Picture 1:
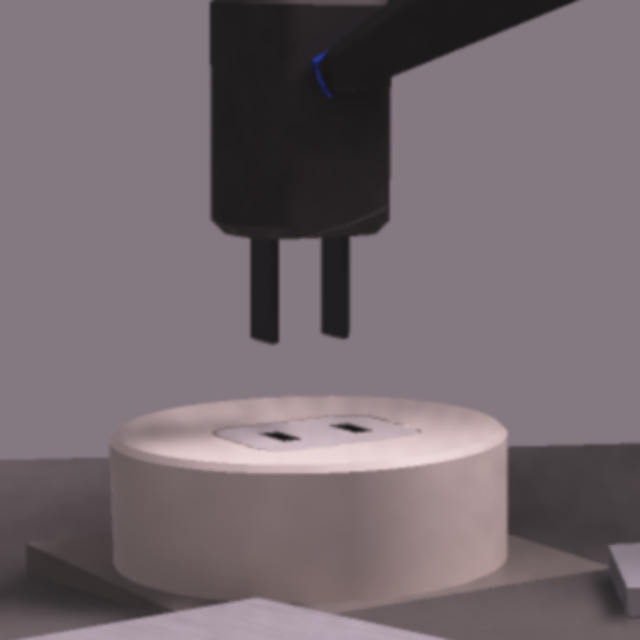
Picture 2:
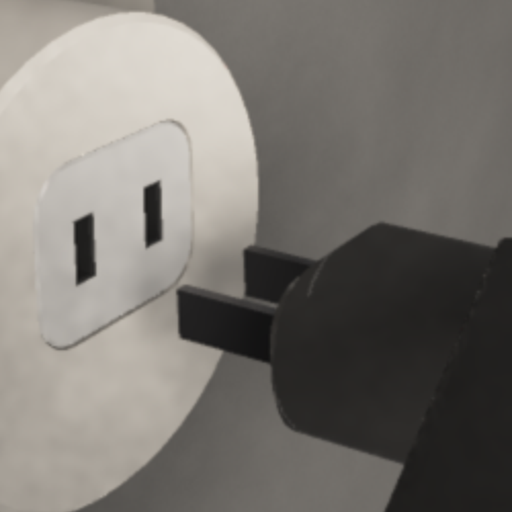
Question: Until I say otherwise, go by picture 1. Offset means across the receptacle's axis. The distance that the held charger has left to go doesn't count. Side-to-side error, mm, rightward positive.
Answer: -2 mm
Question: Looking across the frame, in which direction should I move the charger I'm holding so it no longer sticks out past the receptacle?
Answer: To the right.
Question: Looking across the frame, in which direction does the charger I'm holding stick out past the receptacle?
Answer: To the left.
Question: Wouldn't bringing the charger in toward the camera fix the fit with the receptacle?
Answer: Yes
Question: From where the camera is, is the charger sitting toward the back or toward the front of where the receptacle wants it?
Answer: back
